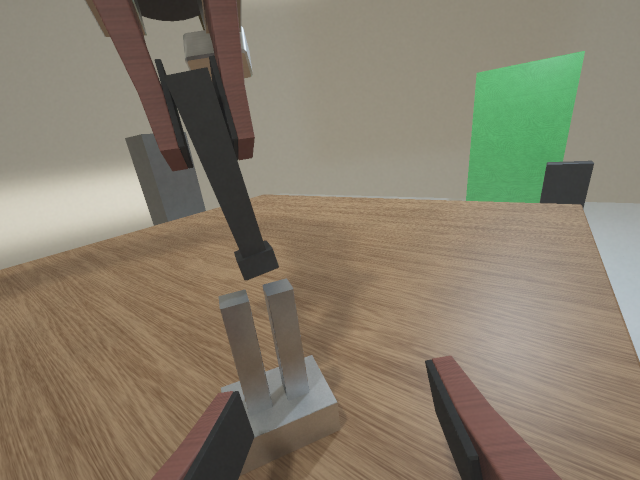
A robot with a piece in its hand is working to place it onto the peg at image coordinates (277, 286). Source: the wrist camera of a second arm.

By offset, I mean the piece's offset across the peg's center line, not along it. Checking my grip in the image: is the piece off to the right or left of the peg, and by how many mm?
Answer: Left, 6.5 mm

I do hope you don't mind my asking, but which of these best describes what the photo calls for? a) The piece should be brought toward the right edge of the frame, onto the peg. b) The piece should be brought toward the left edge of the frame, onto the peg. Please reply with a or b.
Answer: a

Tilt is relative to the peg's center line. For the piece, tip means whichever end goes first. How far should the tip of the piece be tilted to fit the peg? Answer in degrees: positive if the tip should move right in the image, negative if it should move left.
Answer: -8.5°

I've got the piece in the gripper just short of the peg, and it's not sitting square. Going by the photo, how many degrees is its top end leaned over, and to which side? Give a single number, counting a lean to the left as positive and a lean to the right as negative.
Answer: 8.5°

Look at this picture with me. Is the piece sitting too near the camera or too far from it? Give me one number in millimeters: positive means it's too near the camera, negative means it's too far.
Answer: -17.6 mm
